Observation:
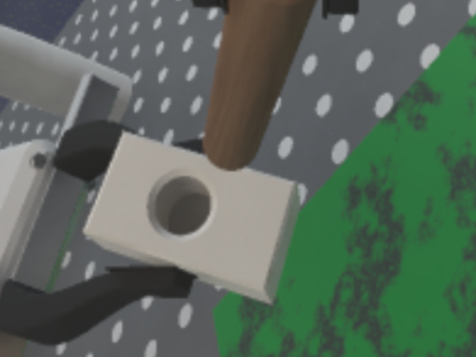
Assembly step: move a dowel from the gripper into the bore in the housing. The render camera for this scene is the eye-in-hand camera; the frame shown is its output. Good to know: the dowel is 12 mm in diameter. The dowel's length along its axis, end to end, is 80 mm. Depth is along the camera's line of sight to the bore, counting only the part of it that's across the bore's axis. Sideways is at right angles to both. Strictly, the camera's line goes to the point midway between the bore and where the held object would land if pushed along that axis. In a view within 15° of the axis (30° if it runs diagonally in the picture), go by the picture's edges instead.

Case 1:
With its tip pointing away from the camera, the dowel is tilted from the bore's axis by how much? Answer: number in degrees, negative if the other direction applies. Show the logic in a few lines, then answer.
Tip at (230, 143)
50 mm back along its center line: (256, 51)
If it were straight, that would be at (195, 51)
The difference has a component of 28.4 px toward the camera
At about 5.78 px/mm, that's 28.4 / 5.78 = 4.9 mm
Its rear end leans asin(4.9 / 50) = 6° that way, so its tip points away from the camera
Final answer: 6

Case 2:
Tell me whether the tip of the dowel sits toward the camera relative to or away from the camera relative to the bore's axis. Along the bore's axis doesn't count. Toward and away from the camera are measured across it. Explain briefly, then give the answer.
Tip at (230, 143), bore at (181, 203)
Gap along the axis ≈ 7.7 mm
Pushed straight in, it lands at (234, 154)
Its miss has a component of 15.5 px away from the camera
Scale that way ≈ 4.52 px/mm
Offset = 15.5 / 4.52 = 3.4 mm
Final answer: Away

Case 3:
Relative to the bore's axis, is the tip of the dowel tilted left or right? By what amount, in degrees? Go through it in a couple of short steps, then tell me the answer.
Tip at (230, 143)
50 mm back along its center line: (256, 51)
If it were straight, that would be at (195, 51)
The difference has a component of 53.0 px right
At about 6.28 px/mm, that's 53.0 / 6.28 = 8.4 mm
Its rear end leans asin(8.4 / 50) = 10° that way, so its tip points left
Final answer: Left, 10°
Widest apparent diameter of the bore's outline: 61 px
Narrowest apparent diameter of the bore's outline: 56 px
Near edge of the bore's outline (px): (195, 229)
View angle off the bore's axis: 16°
